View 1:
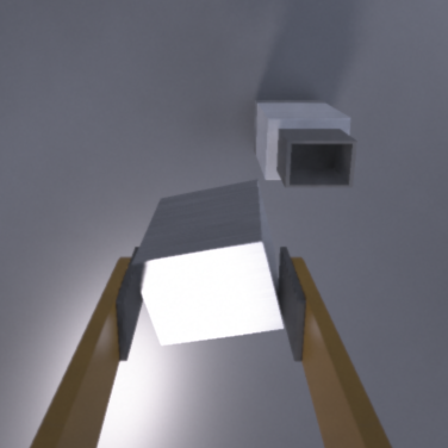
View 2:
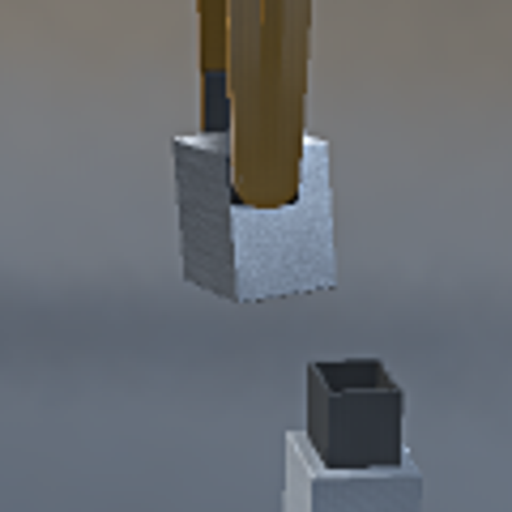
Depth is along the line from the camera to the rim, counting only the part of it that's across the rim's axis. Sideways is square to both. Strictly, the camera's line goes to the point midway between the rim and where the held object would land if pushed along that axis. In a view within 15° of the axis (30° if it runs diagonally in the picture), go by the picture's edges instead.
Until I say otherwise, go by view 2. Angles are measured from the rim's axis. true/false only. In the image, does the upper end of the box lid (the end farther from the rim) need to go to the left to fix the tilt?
false
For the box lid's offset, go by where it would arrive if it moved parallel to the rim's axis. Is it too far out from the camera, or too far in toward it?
Too far out from the camera, 26 mm.
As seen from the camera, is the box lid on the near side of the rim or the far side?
far
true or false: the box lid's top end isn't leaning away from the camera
false
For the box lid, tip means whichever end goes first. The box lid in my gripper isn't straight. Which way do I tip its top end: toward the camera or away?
Toward the camera.
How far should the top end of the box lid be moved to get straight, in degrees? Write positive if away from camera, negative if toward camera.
-4°
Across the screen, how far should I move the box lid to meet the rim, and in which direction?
19 mm to the right
